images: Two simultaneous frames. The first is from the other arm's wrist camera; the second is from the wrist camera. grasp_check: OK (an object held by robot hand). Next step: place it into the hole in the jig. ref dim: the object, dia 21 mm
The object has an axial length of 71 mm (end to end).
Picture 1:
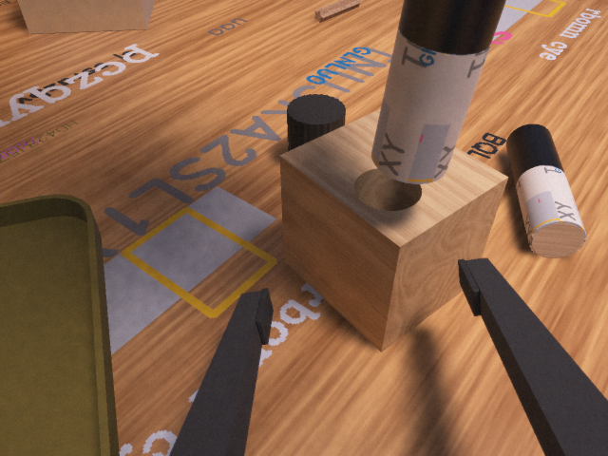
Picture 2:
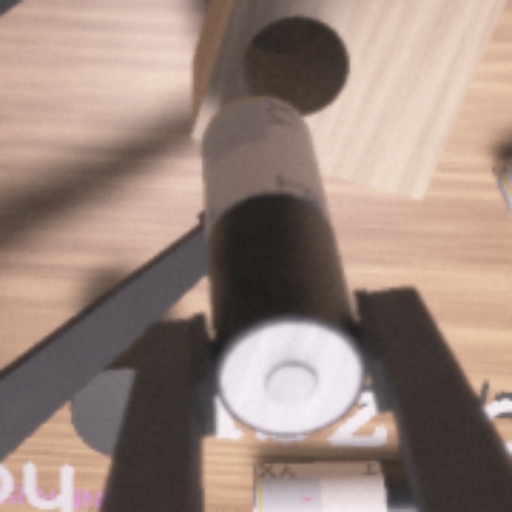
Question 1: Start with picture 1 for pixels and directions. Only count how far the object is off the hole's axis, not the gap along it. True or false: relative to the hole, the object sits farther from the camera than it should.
False
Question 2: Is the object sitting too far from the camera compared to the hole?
No
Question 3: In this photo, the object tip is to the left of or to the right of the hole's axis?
right
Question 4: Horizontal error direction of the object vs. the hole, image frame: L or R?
R
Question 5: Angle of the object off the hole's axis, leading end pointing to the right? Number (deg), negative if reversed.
-5
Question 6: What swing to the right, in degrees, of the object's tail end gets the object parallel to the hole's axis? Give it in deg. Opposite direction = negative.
-5
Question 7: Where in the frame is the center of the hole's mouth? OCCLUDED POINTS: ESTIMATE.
[387, 188]
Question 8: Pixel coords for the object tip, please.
[409, 160]
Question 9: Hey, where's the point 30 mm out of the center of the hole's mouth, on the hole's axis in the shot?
[399, 104]
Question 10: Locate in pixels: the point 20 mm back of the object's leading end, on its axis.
[426, 96]
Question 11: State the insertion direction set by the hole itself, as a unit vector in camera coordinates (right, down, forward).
[0.00, 0.73, 0.69]
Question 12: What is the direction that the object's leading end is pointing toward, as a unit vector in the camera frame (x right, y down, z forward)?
[-0.08, 0.70, 0.70]
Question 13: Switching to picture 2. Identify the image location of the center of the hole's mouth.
[296, 67]
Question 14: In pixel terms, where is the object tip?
[256, 146]
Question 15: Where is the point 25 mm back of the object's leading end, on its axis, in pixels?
[266, 213]
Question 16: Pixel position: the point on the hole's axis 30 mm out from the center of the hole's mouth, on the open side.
[309, 122]
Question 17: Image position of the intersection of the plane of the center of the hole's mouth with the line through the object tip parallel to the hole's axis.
[251, 108]
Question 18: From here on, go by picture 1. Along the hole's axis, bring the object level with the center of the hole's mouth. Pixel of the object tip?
[399, 214]
